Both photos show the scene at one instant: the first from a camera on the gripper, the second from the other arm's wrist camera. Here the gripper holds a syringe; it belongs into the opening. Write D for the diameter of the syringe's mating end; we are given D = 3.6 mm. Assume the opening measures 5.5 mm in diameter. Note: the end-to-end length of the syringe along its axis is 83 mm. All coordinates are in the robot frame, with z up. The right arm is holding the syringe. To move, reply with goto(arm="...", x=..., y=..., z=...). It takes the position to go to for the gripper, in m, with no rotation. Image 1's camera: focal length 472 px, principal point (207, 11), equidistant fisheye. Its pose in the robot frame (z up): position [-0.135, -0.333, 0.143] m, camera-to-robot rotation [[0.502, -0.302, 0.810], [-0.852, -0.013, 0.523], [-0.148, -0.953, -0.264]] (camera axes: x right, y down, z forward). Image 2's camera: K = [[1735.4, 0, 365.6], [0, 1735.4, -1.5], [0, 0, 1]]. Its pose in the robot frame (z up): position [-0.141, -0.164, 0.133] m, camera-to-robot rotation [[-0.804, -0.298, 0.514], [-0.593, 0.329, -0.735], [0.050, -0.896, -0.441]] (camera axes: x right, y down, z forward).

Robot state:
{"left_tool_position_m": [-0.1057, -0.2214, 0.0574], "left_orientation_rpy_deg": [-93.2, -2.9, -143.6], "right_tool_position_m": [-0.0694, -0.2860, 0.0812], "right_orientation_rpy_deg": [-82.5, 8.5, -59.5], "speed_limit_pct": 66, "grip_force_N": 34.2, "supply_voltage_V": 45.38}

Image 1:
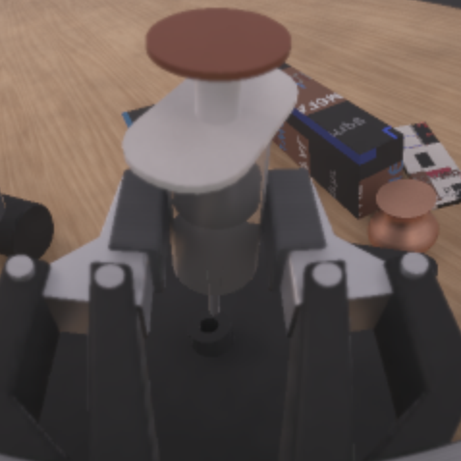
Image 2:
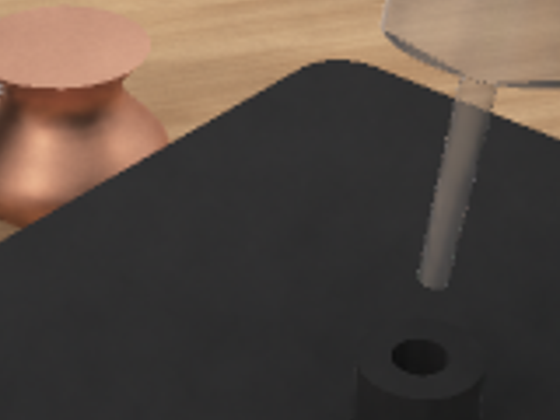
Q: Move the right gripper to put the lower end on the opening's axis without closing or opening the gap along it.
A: goto(arm="right", x=-0.0703, y=-0.2836, z=0.0812)
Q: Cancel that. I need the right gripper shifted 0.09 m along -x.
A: goto(arm="right", x=-0.1594, y=-0.2860, z=0.0812)
